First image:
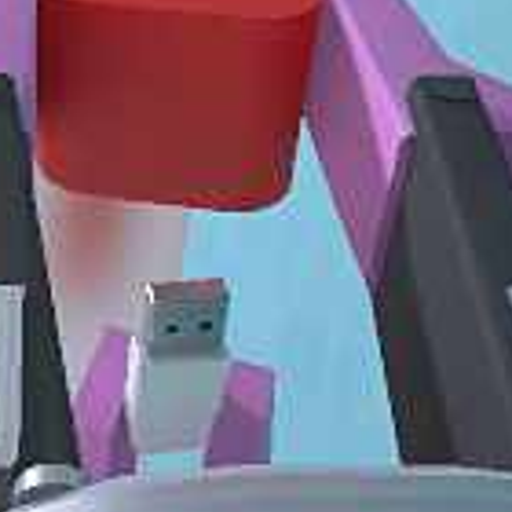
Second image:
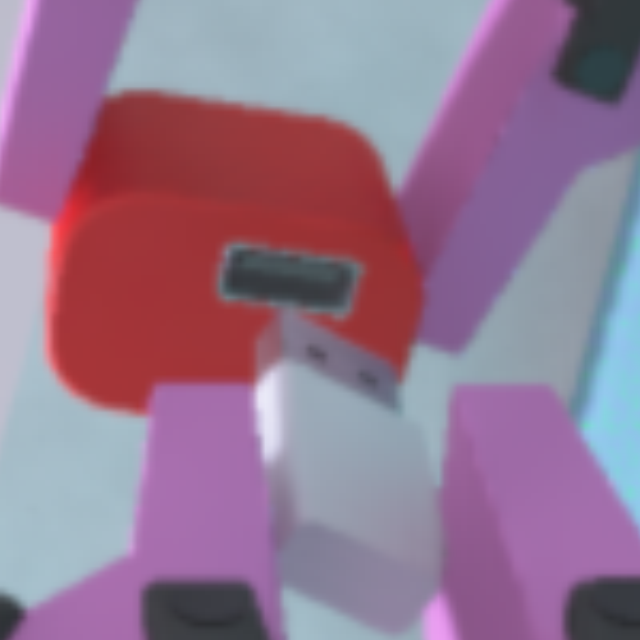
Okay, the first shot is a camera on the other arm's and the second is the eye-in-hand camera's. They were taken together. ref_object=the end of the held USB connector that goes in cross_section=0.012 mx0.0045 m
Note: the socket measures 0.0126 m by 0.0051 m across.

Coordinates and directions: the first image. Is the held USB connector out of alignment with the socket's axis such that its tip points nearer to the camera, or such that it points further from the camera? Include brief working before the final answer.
Tip at (188, 290)
30 mm back along its center line: (170, 419)
If it were straight, that would be at (173, 425)
The difference has a component of 5.2 px further from the camera
At about 4.76 px/mm, that's 5.2 / 4.76 = 1.1 mm
Its rear end leans asin(1.1 / 30) = 2° that way, so its tip points nearer to the camera
So: Nearer
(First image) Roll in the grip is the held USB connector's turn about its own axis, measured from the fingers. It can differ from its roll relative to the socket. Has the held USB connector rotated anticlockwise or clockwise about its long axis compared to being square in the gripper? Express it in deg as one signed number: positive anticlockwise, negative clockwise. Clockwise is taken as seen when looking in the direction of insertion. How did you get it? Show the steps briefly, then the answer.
Across its tip, its midline runs from (150, 293) to (227, 286)
Square in the fingers, that would run from (150, 279) to (228, 301)
So it's rolled about 29° clockwise
So: -29
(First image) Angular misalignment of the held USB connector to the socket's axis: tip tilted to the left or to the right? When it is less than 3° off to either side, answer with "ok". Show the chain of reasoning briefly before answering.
Tip at (188, 290)
30 mm back along its center line: (170, 419)
If it were straight, that would be at (173, 425)
The difference has a component of 4.4 px to the left
At about 6.09 px/mm, that's 4.4 / 6.09 = 0.7 mm
Its rear end leans asin(0.7 / 30) = 1° that way, so its tip points to the right
So: ok
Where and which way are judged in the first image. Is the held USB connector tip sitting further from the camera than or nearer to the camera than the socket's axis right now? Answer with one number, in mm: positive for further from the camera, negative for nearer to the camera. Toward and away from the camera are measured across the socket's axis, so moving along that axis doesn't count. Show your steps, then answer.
The first image: tip at (188, 290), socket at (190, 182)
The second image: tip at (324, 354), socket at (288, 279)
Let g be the gap along the axis, d the offset away from the first image's camera, and s the offset to the right in the first image
s ≈ 1.4 mm
In the first image it looks 16.1 mm out along the axis: 0.8 g - 0.6 d = 16.1
In the second image it looks 7.1 mm out along the axis: 0.42 g + 0.84 d + 0.34 s = 7.1
Solving: g = 18.9 mm, d = -1.6 mm
So: -1.6
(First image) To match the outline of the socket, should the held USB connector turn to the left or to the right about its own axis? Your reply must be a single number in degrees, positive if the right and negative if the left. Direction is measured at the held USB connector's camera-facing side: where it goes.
-19
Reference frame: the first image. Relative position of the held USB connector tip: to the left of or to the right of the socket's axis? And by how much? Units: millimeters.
Right, 1.4 mm
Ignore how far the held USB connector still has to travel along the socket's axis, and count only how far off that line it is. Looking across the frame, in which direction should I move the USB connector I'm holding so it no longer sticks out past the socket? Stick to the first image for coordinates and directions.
To the left.
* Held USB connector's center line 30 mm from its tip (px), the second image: (349, 545)
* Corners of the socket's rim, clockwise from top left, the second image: (230, 246), (357, 265), (345, 312), (220, 293)
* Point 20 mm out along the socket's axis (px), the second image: (306, 373)
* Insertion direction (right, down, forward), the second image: [0.02, -0.55, 0.83]
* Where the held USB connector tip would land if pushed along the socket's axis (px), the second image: (306, 267)
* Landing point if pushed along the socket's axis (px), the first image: (199, 190)
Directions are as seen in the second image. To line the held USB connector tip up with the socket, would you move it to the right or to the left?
Left
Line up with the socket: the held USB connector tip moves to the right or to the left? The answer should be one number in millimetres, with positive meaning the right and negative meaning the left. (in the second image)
-1.9
